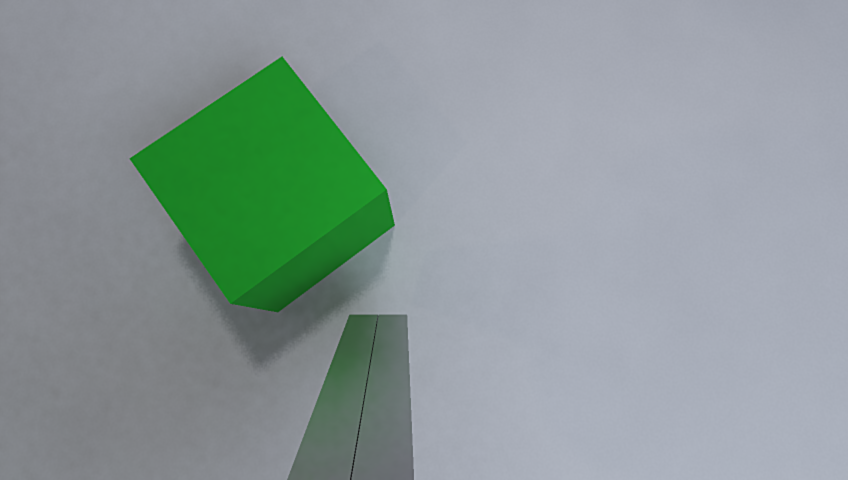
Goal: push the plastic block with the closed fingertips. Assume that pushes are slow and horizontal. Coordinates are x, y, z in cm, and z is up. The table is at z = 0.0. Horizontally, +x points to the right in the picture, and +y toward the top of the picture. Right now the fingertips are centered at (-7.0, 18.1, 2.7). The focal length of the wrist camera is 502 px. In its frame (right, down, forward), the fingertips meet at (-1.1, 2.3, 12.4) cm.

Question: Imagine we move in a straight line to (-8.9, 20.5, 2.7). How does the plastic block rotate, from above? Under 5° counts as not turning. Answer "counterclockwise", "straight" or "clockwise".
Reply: straight

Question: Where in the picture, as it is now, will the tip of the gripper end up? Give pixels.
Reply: (308, 236)

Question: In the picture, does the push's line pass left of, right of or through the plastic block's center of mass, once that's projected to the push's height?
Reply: Through it
